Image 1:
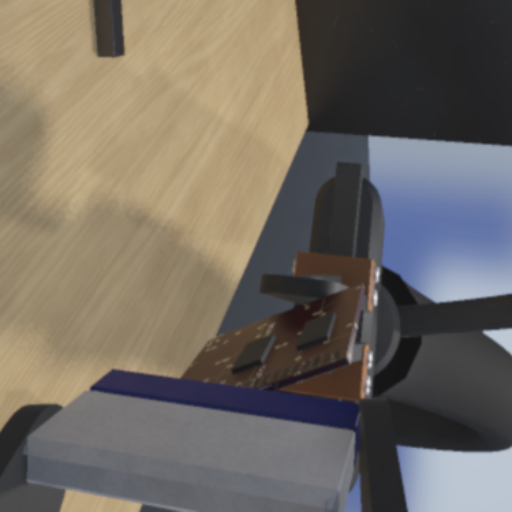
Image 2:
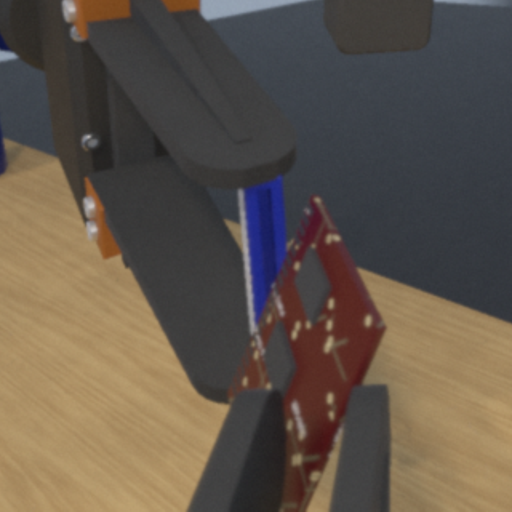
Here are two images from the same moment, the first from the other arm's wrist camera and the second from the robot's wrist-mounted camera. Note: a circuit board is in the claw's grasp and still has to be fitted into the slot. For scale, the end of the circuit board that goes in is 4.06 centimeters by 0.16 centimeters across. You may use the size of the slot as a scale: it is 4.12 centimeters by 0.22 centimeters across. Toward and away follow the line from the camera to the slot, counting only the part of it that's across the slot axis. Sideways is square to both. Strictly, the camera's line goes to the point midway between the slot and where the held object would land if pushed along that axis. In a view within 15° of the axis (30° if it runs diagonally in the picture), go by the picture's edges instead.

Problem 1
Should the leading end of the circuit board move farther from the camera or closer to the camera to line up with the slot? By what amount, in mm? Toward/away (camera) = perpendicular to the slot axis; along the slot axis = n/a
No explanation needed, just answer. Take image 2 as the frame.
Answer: farther, 1.2 mm
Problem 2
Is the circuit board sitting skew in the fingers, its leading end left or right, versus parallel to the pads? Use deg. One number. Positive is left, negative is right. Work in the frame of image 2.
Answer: 23
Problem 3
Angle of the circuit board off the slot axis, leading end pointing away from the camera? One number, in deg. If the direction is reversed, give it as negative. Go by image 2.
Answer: -4
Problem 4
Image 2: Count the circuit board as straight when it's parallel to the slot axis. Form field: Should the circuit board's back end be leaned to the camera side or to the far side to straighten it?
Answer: The back end should be leaned 4° to the camera side.
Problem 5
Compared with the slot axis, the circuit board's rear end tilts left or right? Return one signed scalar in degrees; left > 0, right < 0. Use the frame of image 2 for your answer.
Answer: -2
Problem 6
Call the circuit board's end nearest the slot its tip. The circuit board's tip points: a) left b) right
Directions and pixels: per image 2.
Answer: a
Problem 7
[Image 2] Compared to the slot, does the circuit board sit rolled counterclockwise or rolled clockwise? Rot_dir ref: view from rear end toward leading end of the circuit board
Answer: clockwise
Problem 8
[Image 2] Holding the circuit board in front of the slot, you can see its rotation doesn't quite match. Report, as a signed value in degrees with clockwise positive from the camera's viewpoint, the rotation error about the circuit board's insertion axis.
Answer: +25 degrees
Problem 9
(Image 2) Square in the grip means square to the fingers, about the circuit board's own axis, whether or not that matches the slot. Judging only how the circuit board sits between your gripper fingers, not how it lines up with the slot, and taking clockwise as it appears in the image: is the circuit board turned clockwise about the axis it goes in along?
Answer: Yes
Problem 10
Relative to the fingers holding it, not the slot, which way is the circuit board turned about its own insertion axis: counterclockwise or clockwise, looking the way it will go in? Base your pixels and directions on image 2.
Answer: Clockwise
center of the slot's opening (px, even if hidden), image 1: (231,403)
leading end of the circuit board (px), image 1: (242,397)
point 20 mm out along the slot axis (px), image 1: (265,355)
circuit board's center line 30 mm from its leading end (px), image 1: (279,327)
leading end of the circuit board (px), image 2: (273,294)
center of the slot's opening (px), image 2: (272,292)
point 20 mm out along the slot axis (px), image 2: (289,361)
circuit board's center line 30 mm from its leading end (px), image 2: (310,417)
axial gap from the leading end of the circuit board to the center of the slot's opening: 2.6 mm
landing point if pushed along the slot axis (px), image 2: (271,287)
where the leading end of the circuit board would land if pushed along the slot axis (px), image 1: (237,405)
